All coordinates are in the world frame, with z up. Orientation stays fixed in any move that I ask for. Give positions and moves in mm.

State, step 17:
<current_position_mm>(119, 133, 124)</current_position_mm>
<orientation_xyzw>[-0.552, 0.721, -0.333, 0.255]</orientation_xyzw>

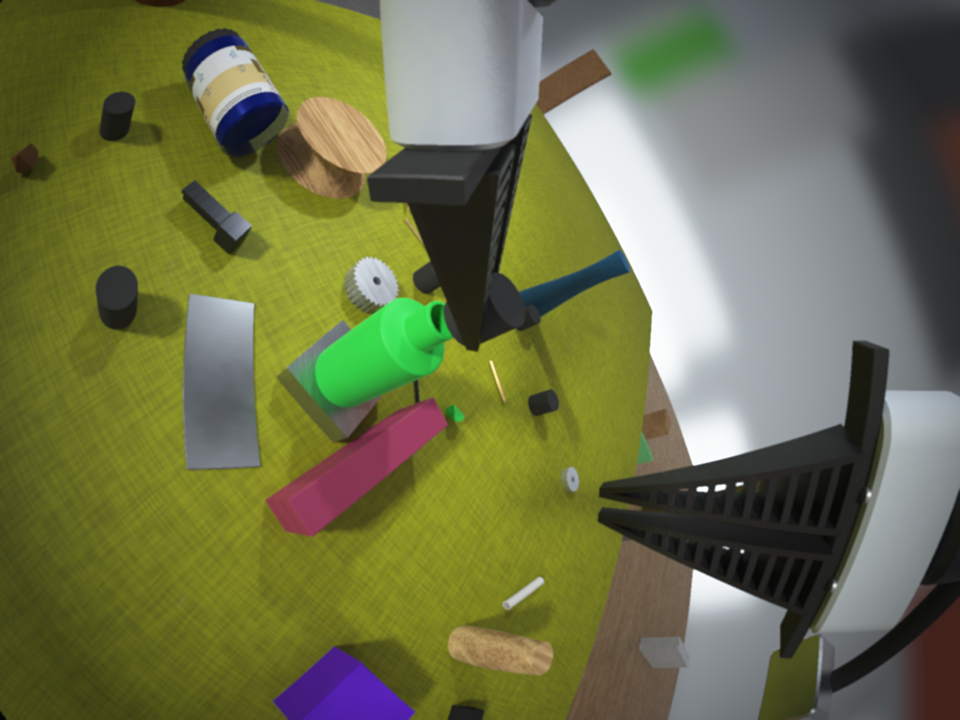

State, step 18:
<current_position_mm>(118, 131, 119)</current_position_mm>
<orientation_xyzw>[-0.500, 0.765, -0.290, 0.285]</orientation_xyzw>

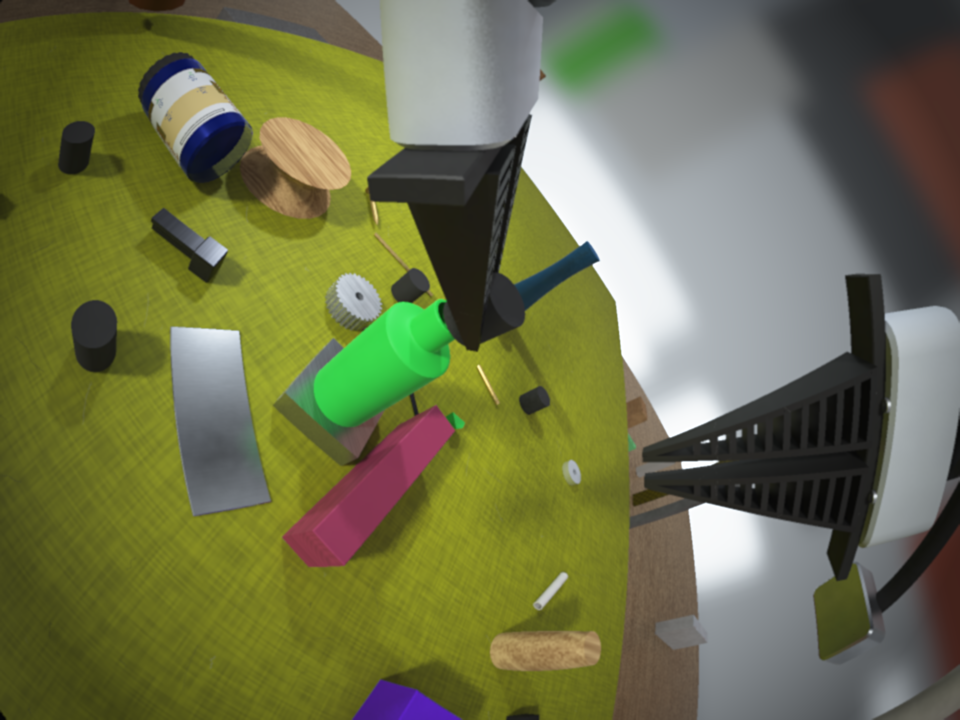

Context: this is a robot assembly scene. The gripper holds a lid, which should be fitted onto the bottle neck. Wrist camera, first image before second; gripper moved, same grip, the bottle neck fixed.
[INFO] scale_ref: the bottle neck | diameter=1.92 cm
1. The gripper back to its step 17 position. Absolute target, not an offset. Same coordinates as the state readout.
(119, 133, 124)
